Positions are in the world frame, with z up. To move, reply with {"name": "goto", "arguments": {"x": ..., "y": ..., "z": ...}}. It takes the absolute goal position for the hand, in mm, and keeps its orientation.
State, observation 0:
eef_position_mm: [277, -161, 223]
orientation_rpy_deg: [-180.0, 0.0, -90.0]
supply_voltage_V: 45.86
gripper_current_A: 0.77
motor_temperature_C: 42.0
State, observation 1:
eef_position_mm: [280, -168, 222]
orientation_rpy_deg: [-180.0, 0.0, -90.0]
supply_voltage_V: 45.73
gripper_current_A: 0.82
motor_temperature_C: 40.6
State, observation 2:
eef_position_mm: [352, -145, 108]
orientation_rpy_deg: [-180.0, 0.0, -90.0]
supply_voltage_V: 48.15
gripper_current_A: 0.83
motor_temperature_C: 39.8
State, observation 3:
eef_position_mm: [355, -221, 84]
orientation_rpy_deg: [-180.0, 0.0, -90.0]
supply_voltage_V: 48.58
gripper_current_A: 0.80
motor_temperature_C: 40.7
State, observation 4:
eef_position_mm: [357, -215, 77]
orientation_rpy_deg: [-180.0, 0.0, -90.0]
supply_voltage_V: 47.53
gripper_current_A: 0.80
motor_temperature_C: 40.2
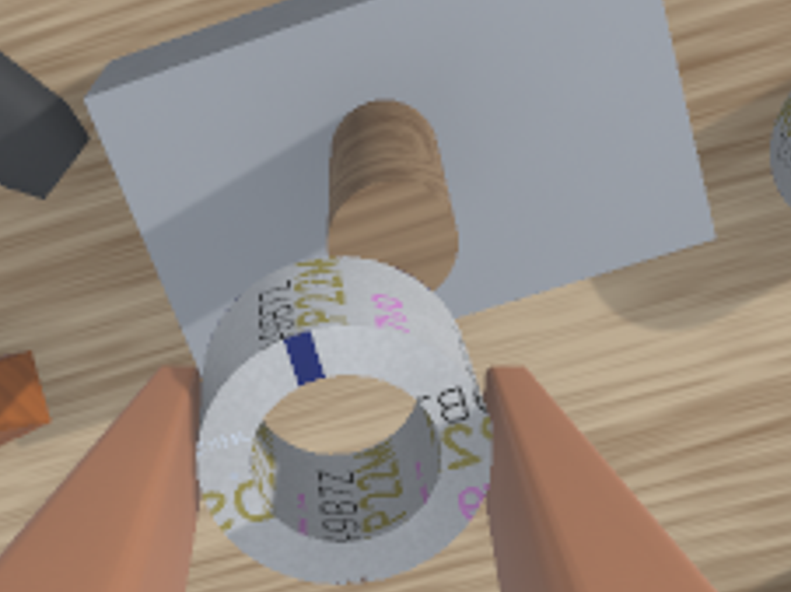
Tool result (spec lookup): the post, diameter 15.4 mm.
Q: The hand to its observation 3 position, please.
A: {"name": "goto", "arguments": {"x": 355, "y": -221, "z": 84}}
